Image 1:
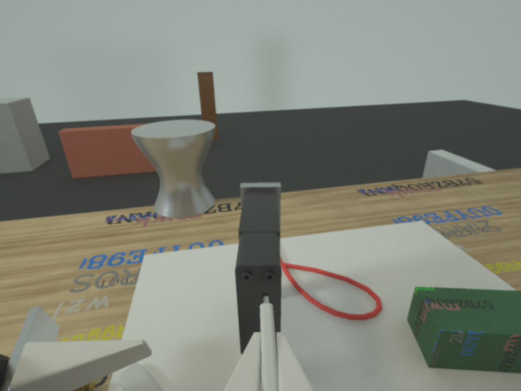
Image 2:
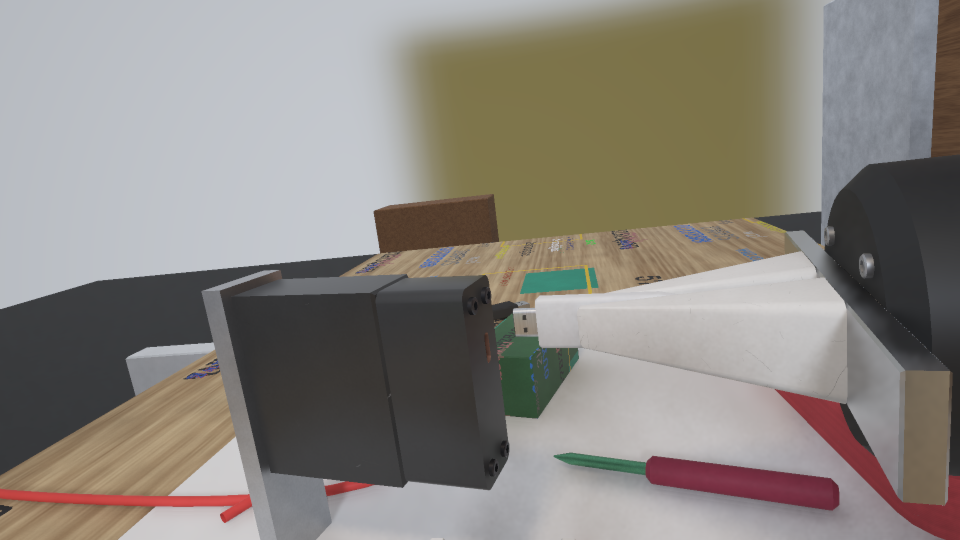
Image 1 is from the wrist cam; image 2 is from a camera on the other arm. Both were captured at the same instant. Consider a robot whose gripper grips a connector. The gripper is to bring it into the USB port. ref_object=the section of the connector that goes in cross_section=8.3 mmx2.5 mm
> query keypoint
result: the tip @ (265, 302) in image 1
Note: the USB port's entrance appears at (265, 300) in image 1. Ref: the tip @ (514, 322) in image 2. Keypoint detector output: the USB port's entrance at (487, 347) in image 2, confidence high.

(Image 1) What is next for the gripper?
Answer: Tilt the connector's rear end 2° left, pivoting on its tip. Move the connector 7.4 mm farther from the camera. Then slide it straight in.
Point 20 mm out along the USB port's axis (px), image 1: (265, 336)
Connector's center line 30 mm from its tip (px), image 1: (269, 368)
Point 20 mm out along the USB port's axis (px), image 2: (554, 348)
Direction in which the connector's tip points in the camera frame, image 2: [-0.94, 0.05, 0.33]
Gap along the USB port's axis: 9.0 mm
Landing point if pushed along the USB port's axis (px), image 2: (484, 322)
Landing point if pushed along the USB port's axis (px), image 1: (265, 288)
